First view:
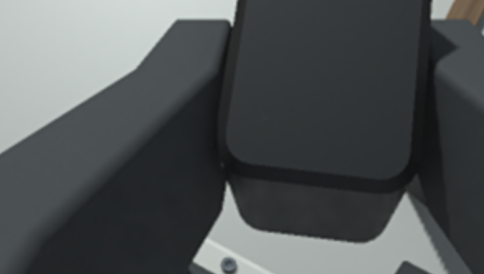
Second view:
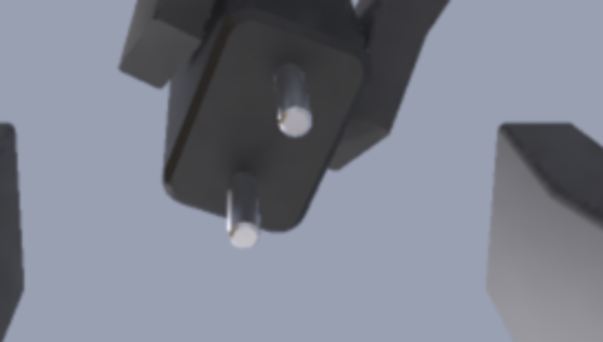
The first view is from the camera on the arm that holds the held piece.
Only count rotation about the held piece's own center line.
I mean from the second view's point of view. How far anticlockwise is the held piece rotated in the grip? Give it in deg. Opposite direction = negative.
7
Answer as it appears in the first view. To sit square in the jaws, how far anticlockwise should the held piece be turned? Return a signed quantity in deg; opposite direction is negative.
7
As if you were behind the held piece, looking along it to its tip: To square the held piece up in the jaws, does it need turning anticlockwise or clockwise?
anticlockwise
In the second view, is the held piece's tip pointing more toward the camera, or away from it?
toward
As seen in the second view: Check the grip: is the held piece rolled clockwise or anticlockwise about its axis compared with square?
anticlockwise
